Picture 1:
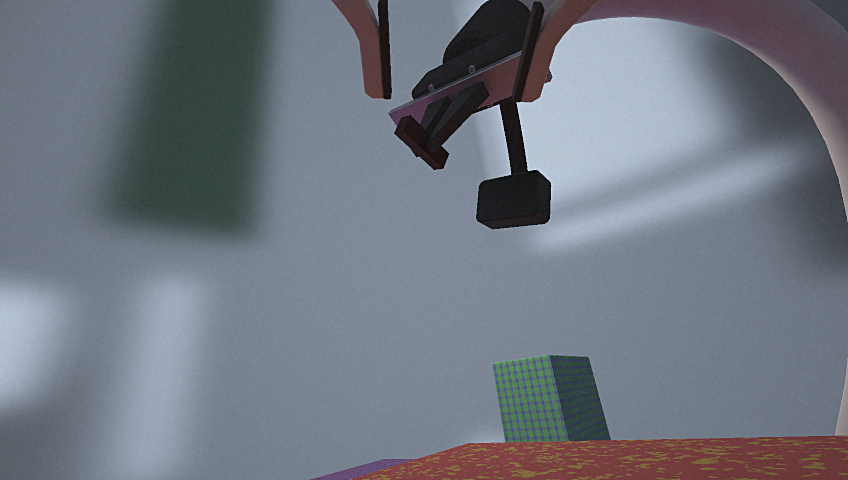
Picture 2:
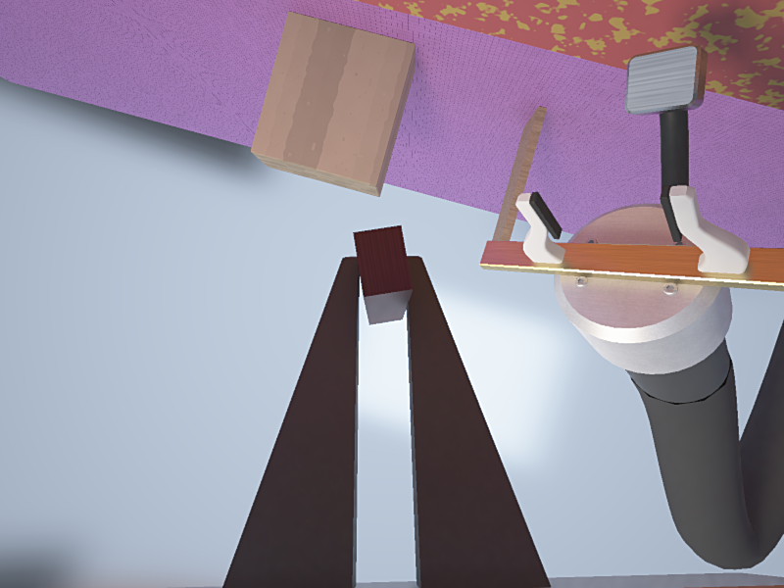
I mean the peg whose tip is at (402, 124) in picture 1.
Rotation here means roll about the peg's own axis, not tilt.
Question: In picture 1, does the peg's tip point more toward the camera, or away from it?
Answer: Toward
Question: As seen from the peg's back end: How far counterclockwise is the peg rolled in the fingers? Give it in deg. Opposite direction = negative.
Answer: 9
